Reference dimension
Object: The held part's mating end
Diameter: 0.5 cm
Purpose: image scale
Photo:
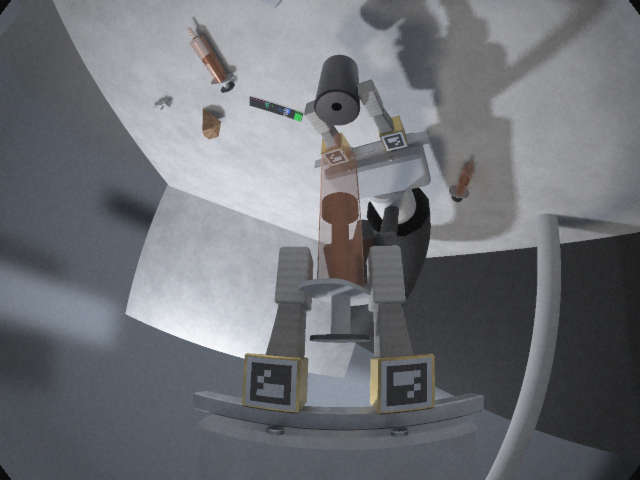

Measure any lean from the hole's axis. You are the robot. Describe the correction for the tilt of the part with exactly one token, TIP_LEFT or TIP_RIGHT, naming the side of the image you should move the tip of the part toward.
TIP_RIGHT
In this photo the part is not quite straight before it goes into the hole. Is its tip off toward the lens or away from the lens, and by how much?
Away from the lens, 2°
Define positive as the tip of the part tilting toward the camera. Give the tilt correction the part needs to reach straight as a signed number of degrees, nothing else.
2
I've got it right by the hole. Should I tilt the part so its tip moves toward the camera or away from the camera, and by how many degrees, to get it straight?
Tip toward the camera, 2°
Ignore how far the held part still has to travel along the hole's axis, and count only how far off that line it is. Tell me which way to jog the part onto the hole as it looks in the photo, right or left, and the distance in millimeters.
Left, 2.0 millimeters
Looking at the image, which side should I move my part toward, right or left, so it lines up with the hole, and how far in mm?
Left, 2.0 mm
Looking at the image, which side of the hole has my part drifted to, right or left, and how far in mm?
Right, 2.0 mm
